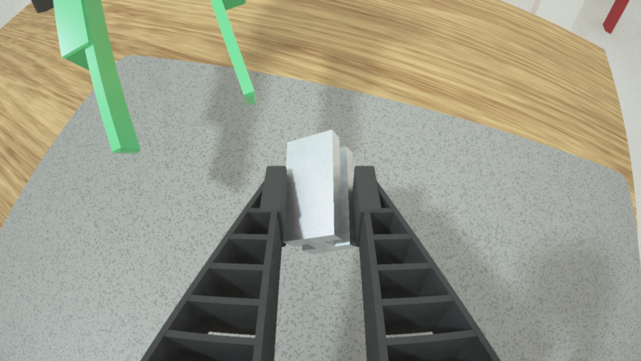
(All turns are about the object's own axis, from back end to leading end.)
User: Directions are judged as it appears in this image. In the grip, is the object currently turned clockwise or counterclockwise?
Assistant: Counterclockwise
